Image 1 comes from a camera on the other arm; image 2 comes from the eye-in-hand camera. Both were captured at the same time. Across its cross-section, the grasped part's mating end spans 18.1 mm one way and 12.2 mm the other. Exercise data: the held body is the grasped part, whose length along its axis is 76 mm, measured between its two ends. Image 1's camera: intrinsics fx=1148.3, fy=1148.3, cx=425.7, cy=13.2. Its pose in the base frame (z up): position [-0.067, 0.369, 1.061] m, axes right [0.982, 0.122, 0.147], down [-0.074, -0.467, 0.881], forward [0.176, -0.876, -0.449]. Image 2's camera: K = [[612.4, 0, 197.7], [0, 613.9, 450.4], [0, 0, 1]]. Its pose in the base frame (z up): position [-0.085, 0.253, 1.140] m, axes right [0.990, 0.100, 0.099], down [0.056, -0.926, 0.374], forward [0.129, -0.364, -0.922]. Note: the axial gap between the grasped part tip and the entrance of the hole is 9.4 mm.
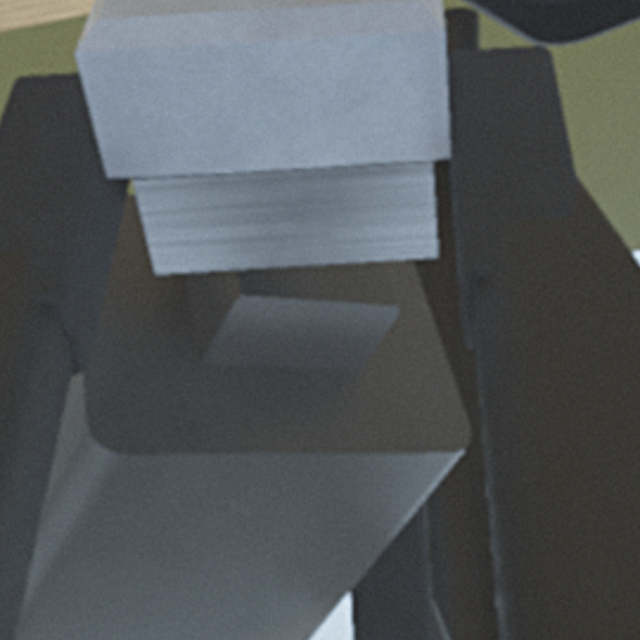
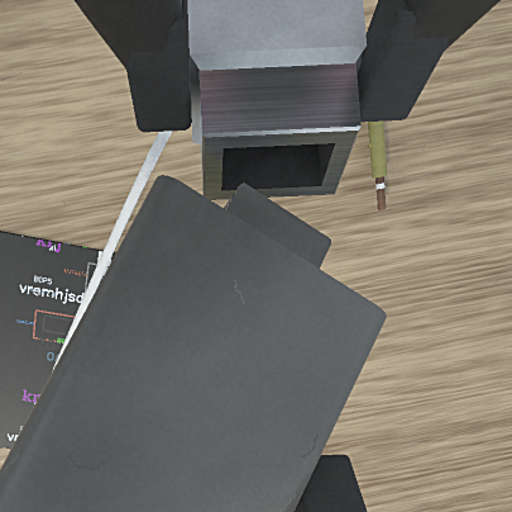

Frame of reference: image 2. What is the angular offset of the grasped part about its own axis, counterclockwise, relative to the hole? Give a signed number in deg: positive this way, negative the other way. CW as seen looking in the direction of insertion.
-16
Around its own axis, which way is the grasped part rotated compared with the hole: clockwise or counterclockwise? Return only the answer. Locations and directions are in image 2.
Clockwise
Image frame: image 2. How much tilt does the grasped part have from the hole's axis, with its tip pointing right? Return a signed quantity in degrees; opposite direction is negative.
29
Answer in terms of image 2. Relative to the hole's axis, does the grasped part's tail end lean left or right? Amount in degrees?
Left, 29 degrees
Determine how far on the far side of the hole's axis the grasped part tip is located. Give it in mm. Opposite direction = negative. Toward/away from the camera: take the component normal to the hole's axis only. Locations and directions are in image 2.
1
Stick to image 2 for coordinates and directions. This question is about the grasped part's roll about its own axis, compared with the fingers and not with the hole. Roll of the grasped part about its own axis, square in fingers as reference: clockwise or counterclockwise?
Clockwise
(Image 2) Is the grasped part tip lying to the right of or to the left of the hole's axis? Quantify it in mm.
0 mm
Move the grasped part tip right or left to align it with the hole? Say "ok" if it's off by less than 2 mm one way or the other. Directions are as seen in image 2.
ok
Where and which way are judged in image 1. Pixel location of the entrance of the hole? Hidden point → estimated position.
(302, 195)
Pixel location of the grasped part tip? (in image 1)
(310, 255)
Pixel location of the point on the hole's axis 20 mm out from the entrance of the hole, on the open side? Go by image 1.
(322, 336)
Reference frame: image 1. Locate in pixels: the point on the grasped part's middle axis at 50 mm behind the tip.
(151, 517)
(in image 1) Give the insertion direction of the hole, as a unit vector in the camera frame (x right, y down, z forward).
[-0.05, -0.84, -0.55]
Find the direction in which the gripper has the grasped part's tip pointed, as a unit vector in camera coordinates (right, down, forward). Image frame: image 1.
[0.44, -0.75, -0.49]
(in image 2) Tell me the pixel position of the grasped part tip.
(275, 223)
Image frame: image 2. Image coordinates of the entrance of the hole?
(275, 168)
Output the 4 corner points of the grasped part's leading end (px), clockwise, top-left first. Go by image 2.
(243, 182), (330, 238), (303, 259), (224, 209)
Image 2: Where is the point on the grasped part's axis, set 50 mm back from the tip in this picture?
(145, 479)
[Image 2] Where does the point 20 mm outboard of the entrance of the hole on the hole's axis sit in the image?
(281, 277)
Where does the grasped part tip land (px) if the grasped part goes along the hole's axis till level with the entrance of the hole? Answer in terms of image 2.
(272, 173)
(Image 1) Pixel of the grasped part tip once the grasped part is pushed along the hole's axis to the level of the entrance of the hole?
(300, 185)
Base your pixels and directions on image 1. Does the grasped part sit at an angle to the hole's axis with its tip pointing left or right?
Right
